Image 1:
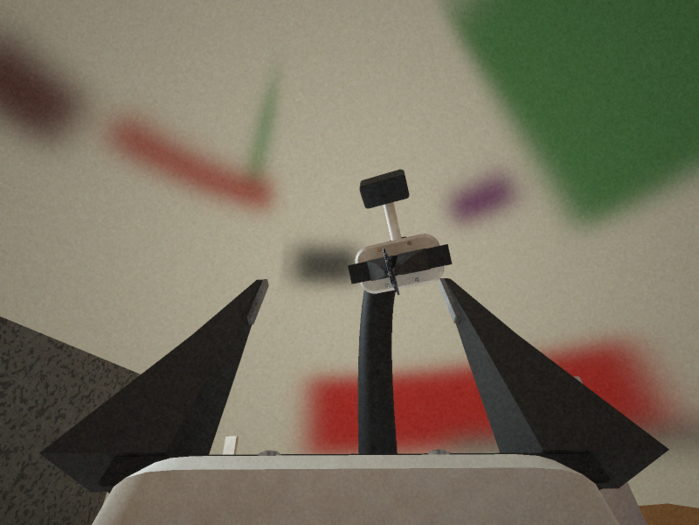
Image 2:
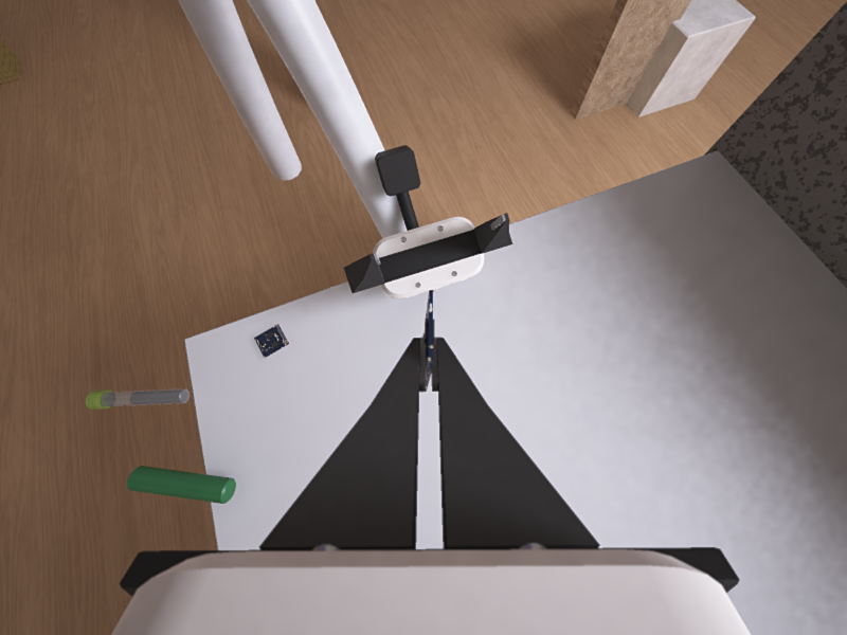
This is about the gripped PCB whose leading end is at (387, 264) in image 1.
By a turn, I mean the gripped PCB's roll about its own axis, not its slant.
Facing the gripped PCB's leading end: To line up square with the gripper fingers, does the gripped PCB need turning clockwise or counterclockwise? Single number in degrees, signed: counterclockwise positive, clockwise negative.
-4
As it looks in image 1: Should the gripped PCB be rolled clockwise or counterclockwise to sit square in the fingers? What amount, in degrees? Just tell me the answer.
4 deg clockwise
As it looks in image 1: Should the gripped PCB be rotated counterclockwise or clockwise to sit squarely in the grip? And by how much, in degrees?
4 deg clockwise
